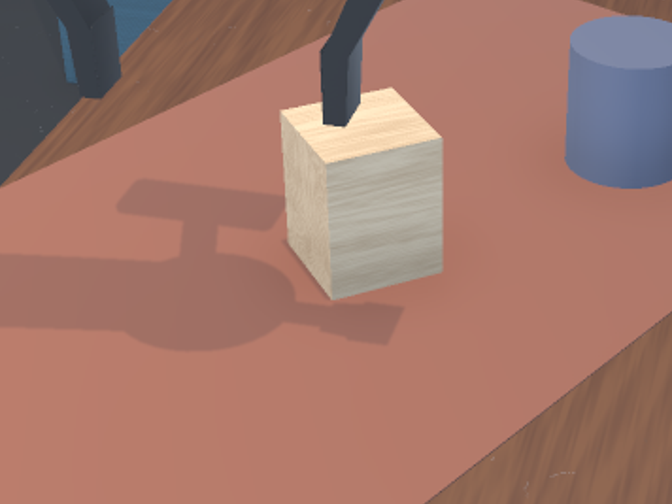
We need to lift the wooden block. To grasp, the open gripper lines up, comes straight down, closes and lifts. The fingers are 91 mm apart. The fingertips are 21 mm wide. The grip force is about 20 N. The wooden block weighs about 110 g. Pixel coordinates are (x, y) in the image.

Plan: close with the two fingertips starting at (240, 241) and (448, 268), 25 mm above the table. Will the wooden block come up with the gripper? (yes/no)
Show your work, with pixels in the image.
Way in: clear.
The fingers overlap it by 42 mm from their tips.
They meet a corner or a slope.
That's too steep for friction to hold.
Answer: no
